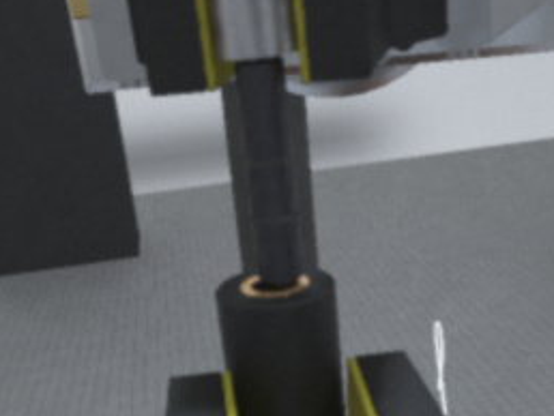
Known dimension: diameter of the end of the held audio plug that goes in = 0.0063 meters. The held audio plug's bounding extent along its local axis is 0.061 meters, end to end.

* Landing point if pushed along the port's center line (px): (282, 287)
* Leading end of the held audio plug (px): (281, 281)
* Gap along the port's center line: 0.08 cm
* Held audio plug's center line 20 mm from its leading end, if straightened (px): (266, 135)
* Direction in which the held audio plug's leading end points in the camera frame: [0.10, 0.91, 0.41]
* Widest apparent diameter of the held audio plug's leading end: 32 px
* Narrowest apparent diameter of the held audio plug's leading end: 11 px

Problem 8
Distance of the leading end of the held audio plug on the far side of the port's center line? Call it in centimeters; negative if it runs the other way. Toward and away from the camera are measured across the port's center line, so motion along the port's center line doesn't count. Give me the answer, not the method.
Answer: -0.15

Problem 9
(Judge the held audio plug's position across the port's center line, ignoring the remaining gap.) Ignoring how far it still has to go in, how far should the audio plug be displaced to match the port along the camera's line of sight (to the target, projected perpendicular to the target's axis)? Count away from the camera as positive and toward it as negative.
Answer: +1.5 mm
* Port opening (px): (274, 284)
